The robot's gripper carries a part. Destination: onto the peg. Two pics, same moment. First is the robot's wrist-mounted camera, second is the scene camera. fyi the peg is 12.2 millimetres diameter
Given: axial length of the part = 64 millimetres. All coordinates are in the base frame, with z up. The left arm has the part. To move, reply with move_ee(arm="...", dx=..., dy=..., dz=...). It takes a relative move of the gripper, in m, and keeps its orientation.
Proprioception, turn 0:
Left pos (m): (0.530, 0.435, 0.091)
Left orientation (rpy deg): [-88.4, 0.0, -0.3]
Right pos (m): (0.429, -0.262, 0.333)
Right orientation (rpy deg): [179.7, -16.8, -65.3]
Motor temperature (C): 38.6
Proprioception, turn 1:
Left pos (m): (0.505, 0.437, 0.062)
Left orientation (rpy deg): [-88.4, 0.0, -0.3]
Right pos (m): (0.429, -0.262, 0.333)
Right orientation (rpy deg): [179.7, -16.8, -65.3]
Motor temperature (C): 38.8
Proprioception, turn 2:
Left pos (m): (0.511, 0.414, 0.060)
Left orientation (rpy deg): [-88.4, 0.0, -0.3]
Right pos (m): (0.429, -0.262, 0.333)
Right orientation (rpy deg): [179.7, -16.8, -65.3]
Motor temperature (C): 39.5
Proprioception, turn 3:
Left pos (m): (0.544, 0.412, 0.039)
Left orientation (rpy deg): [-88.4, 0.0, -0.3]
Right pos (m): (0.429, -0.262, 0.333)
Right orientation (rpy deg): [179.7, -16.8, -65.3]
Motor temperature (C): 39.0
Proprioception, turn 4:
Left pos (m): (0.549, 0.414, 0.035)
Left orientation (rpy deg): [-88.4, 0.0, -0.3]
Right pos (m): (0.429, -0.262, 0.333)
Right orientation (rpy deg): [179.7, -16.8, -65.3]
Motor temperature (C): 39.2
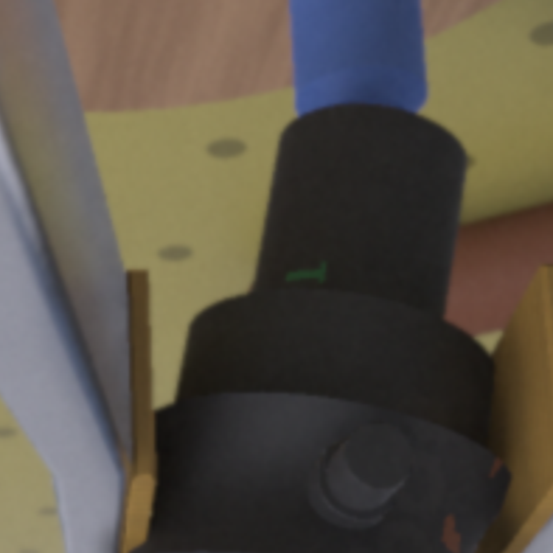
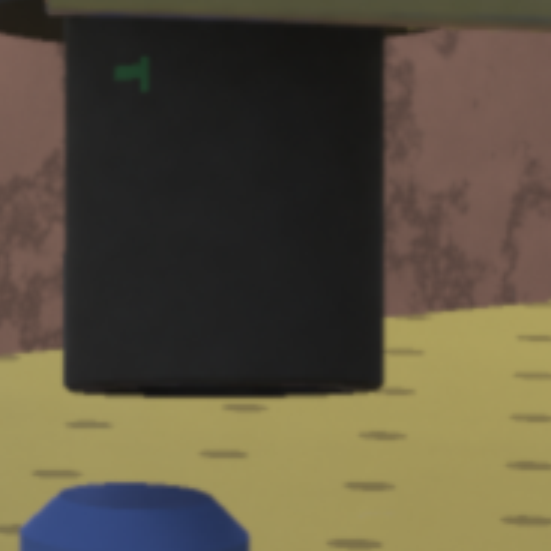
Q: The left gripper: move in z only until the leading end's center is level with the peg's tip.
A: move_ee(arm="left", dx=0.000, dy=0.000, dz=-0.006)
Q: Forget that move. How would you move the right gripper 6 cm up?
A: move_ee(arm="right", dx=0.000, dy=0.000, dz=0.060)
